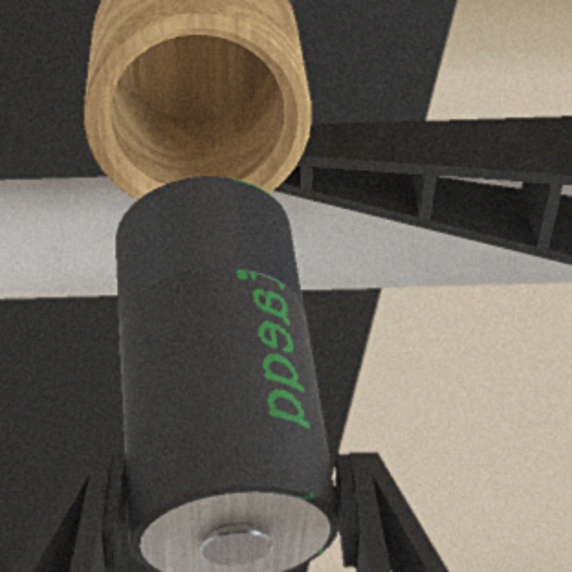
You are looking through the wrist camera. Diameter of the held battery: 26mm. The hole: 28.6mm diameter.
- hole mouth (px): (198, 122)
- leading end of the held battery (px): (203, 238)
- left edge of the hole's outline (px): (110, 125)
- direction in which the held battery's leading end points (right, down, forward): [-0.10, -0.82, 0.57]
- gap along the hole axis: 27 mm
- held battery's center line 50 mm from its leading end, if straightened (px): (212, 490)
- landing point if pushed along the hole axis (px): (199, 143)
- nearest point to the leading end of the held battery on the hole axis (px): (201, 216)
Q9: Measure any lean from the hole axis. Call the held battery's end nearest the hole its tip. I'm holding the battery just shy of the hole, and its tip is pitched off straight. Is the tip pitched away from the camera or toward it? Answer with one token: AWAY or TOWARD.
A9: TOWARD
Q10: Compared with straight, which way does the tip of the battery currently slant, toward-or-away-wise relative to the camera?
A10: Toward the camera
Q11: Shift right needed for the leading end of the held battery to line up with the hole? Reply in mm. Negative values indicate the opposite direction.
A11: 0
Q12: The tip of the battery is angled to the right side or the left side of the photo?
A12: It is angled to the left side.
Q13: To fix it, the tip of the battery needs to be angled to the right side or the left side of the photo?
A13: It needs to be angled to the right side.
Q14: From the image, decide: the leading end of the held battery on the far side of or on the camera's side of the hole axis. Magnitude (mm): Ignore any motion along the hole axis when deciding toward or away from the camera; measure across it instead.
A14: far side, 4 mm
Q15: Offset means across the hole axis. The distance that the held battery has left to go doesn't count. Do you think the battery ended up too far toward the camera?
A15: No
